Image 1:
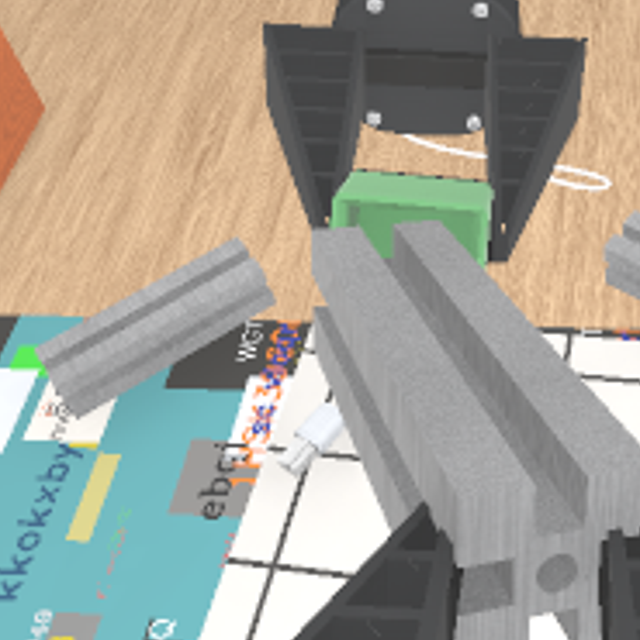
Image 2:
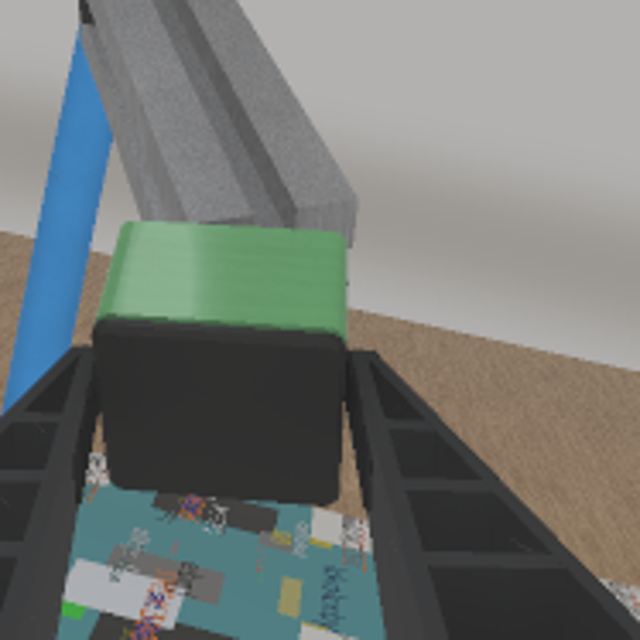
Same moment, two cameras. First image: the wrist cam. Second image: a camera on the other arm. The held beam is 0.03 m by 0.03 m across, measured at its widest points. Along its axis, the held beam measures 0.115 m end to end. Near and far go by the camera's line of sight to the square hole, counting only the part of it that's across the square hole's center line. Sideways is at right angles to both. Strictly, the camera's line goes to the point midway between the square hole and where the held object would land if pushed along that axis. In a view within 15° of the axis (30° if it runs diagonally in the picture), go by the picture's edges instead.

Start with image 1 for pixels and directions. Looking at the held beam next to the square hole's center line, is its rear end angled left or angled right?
right

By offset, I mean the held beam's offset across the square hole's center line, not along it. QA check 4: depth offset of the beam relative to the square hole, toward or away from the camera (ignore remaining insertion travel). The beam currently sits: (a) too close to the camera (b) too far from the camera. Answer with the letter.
b

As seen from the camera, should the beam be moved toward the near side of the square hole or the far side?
near

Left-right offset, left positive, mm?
5.3 mm

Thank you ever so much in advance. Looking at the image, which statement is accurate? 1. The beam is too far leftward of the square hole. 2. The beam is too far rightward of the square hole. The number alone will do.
1
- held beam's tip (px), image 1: (376, 285)
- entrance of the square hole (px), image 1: (405, 272)
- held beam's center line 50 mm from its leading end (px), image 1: (434, 376)
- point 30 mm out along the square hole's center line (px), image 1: (388, 319)
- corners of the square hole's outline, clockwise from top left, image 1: (346, 207), (473, 218), (463, 335), (340, 324)
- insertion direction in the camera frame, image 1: [0.03, -0.27, 0.96]
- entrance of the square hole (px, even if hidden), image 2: (233, 309)
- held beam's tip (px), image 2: (270, 278)
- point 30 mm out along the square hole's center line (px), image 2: (248, 197)
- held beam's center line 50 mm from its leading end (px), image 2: (198, 121)
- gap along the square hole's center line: 8.7 mm
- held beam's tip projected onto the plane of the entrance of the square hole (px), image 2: (267, 313)
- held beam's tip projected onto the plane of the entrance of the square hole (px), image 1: (382, 272)
